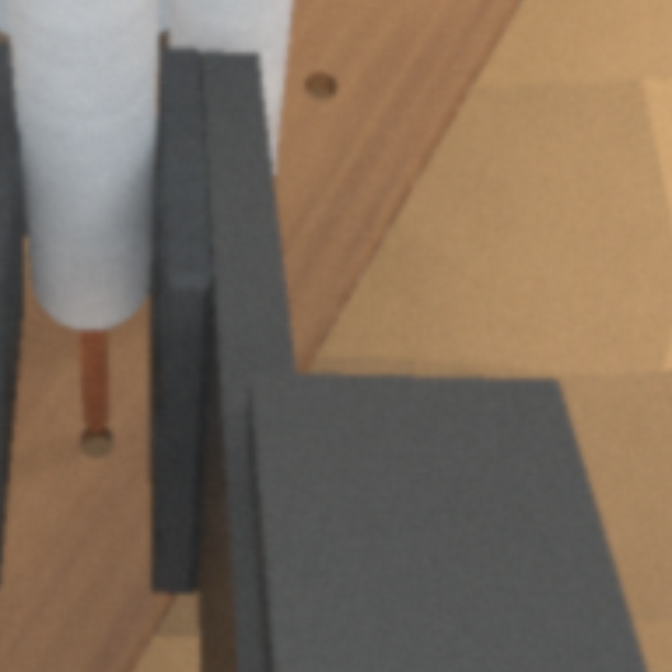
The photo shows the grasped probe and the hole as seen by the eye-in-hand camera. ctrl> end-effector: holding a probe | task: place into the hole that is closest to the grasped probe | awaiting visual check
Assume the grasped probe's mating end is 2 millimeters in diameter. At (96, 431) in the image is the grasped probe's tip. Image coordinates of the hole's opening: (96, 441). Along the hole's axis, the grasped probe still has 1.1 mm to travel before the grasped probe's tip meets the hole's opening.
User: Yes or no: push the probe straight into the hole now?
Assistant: Yes. It's lined up and straight, so push it straight in.

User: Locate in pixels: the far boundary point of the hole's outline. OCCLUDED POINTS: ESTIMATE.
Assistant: (96, 423)

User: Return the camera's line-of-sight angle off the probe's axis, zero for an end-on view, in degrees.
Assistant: 22

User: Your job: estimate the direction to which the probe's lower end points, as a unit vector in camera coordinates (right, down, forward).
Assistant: [-0.02, 0.61, 0.80]

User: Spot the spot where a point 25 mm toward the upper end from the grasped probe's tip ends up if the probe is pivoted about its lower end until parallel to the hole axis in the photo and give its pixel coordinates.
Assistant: (91, 280)

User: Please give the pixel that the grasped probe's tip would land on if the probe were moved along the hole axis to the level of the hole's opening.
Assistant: (96, 437)

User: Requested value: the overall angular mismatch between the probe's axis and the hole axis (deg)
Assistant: 0
